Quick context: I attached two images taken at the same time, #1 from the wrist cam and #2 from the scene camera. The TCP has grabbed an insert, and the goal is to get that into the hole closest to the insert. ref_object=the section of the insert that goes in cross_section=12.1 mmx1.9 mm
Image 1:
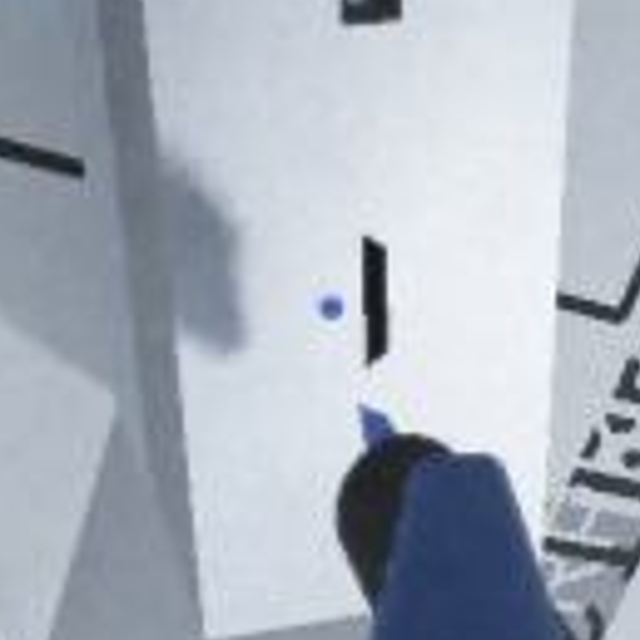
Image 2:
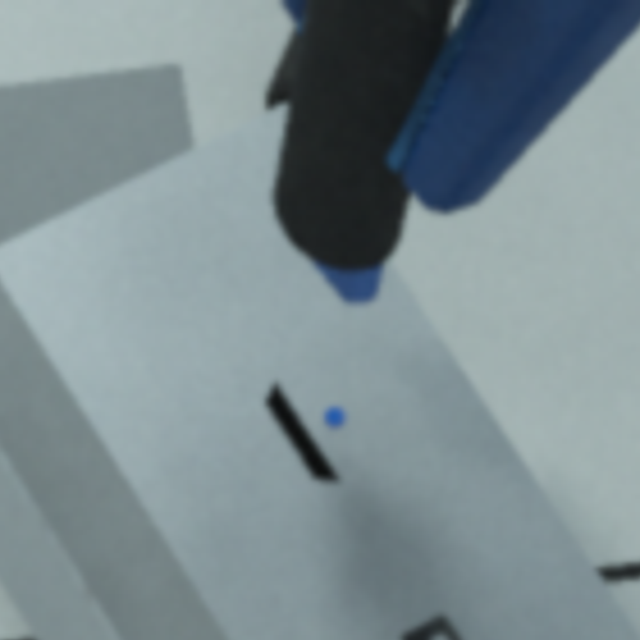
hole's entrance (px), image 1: (375, 302)
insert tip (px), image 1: (376, 459)
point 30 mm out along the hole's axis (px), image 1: (494, 469)
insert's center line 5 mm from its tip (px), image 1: (393, 489)
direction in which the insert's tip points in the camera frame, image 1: [-0.28, -0.56, 0.78]
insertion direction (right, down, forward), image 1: [-0.30, -0.57, 0.76]
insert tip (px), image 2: (326, 267)
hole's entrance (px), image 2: (298, 436)
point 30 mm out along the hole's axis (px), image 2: (325, 250)
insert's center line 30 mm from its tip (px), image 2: (368, 60)
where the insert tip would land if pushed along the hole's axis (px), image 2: (311, 367)
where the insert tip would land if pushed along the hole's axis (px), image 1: (323, 371)
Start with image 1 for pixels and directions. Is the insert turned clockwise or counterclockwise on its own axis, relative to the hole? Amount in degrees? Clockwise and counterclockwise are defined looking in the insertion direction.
counterclockwise, 6.7 degrees
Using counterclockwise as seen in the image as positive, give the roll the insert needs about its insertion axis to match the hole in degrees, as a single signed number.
-6.7
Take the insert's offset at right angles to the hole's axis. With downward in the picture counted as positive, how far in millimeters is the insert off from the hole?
+6 mm
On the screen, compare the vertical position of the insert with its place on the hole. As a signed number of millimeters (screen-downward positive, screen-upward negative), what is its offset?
+6 mm
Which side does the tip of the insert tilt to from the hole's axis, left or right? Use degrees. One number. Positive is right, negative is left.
1.7
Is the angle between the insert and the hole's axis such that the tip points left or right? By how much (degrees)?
right, 1.7 degrees
